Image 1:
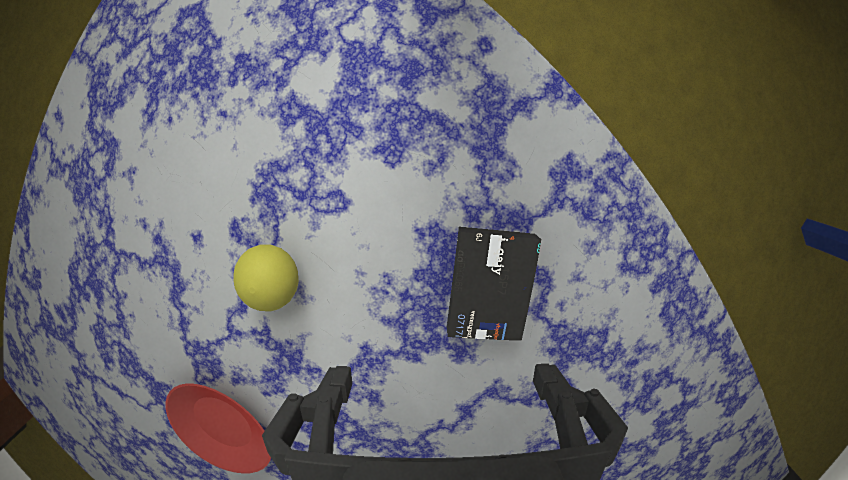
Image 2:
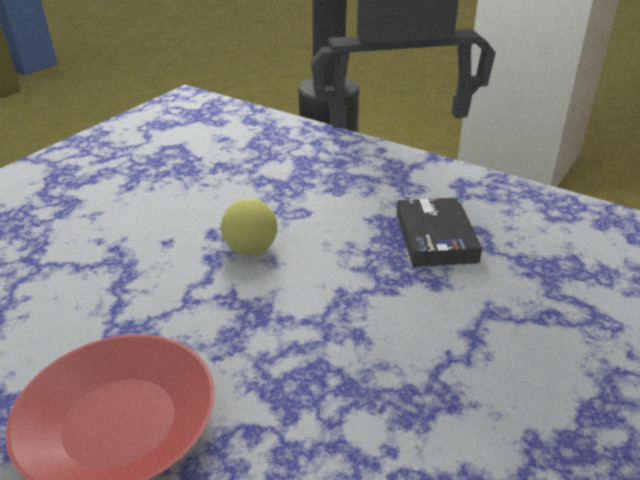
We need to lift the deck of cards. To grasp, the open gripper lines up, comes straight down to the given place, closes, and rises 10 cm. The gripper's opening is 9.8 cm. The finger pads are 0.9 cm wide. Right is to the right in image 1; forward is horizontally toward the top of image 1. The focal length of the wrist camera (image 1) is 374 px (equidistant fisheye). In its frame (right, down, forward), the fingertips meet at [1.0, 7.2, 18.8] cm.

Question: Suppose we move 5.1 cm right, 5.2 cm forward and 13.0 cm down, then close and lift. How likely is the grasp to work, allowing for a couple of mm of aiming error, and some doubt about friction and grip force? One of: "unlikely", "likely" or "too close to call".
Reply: too close to call
